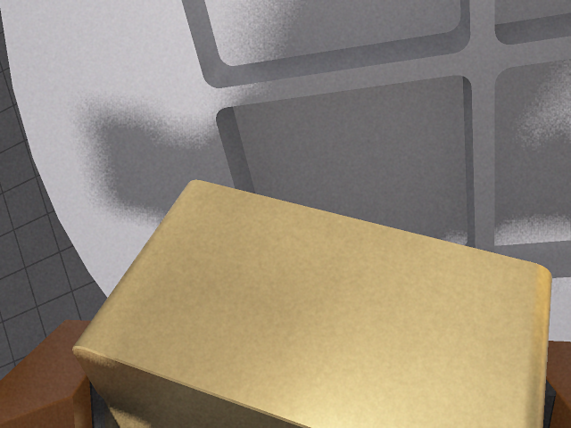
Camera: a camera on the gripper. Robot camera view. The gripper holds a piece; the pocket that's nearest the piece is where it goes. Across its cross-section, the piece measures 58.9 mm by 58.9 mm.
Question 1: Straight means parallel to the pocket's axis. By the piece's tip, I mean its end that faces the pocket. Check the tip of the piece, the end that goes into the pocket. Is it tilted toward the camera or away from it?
Toward the camera
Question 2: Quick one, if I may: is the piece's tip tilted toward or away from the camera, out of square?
Toward
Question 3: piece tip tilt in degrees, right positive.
13
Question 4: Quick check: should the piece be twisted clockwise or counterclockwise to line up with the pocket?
counterclockwise
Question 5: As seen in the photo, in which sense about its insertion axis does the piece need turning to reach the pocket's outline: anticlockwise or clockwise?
anticlockwise
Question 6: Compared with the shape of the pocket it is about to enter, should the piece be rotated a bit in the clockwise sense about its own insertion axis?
No
